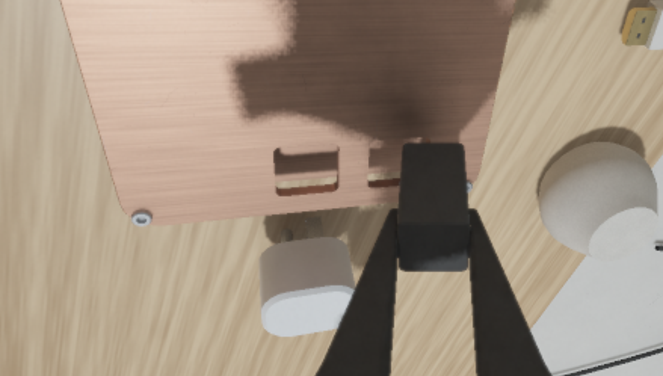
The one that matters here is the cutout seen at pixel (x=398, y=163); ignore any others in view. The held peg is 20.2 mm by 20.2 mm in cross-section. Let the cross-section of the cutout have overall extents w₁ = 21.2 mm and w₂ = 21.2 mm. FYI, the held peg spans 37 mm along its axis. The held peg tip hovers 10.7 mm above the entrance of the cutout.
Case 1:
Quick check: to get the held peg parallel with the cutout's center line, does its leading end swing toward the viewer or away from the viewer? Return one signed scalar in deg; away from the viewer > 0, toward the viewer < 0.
-5
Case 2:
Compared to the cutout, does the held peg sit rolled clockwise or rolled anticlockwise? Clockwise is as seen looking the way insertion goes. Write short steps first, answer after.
Across its leading end, its midline runs from (404, 166) to (462, 166)
Matched to the cutout, that would run from (404, 163) to (461, 168)
So it's rolled about 7° anticlockwise
=> Anticlockwise
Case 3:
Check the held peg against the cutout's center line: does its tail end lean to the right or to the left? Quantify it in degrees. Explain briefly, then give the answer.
Leading end at (433, 166)
30 mm back along its center line: (433, 231)
If it were straight, that would be at (460, 230)
The difference has a component of 25.4 px to the left
At about 3.42 px/mm, that's 25.4 / 3.42 = 7.4 mm
Its tail end leans asin(7.4 / 30) = 14° that way, so its leading end points to the right
=> Left, 14°
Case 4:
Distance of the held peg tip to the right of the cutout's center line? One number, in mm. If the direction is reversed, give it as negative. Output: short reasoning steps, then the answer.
Leading end at (433, 166), cutout at (398, 163)
Gap along the axis ≈ 10.7 mm
Pushed straight in, it lands at (425, 147)
Its miss has a component of 31.0 px to the right
Scale that way ≈ 2.87 px/mm
Offset = 31.0 / 2.87 = 10.8 mm
=> 10.8
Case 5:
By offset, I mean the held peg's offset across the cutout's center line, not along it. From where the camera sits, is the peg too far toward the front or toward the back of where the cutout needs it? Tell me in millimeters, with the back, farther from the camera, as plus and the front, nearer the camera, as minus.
-2.5 mm
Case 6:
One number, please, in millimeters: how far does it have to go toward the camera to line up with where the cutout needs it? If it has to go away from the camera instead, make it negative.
-2.5 mm
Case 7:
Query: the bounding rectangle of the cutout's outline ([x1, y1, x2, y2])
[367, 136, 430, 188]
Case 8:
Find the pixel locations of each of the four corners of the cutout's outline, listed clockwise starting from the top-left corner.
(369, 141), (430, 136), (424, 183), (367, 188)
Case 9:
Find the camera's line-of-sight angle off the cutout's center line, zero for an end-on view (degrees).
41°
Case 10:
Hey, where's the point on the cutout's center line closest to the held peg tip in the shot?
(405, 183)
